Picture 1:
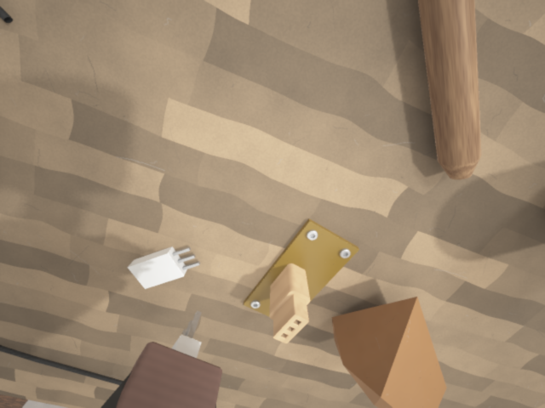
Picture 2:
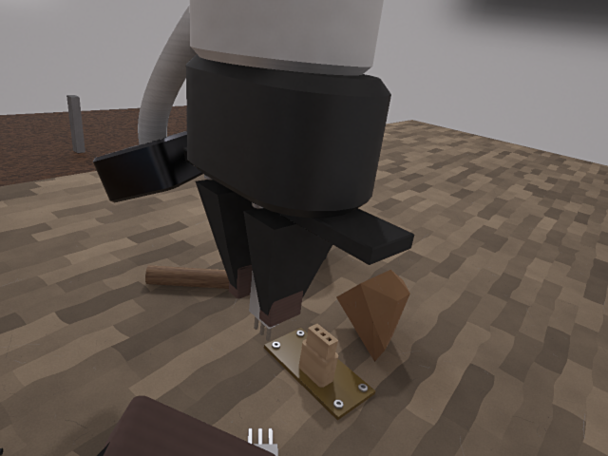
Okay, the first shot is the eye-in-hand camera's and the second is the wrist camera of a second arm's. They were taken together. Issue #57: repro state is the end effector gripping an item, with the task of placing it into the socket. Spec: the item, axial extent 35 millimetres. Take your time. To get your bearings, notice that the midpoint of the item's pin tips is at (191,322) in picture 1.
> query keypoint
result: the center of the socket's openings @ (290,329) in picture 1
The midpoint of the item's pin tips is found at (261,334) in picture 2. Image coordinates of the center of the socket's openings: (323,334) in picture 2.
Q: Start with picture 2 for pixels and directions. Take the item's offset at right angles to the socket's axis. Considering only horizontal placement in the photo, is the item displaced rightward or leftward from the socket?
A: It's displaced leftward.
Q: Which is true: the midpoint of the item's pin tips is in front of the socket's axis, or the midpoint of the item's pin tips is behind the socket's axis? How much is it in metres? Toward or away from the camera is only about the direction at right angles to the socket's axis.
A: 0.028 m in front
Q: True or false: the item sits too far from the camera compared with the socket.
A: False
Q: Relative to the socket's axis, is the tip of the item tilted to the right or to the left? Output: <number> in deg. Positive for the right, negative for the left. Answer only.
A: 0
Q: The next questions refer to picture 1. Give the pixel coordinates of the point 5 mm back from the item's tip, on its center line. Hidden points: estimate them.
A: (186,336)
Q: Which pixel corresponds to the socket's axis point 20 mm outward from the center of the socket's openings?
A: (293,381)
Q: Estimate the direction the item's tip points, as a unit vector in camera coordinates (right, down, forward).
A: [0.01, -0.40, 0.92]
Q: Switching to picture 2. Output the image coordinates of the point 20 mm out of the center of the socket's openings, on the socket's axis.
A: (328,305)
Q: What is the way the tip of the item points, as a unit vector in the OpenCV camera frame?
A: [-0.13, 0.89, 0.44]
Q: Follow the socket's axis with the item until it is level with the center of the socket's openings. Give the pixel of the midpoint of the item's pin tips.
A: (259,359)
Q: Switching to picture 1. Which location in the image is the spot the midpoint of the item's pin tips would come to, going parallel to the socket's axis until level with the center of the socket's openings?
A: (206,284)
